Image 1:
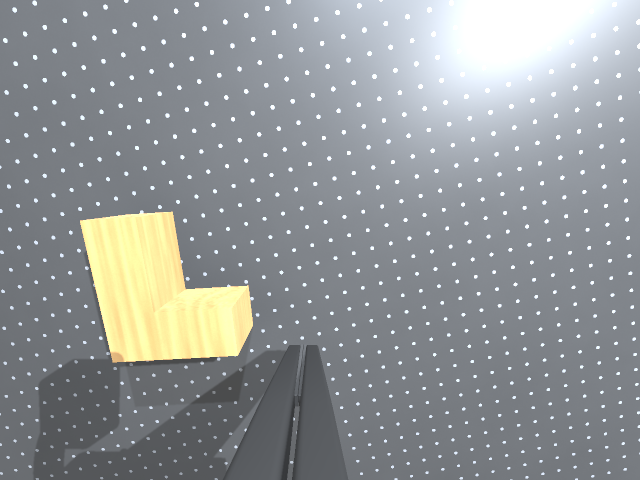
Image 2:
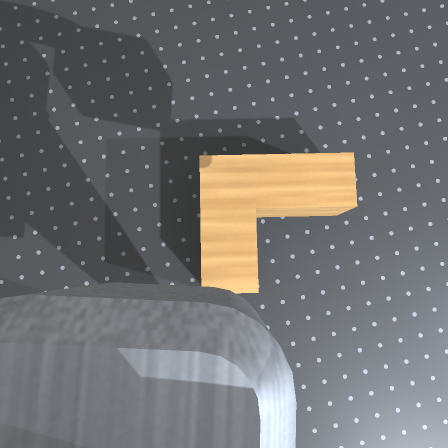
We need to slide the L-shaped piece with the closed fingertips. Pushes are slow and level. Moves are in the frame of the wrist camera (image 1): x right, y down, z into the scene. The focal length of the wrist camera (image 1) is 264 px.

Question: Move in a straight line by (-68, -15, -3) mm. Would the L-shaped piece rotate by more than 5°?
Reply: Yes.

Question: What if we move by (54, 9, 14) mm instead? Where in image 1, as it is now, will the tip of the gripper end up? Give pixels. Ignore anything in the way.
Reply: (386, 354)

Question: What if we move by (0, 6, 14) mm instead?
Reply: (304, 348)

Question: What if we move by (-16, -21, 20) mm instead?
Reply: (282, 306)
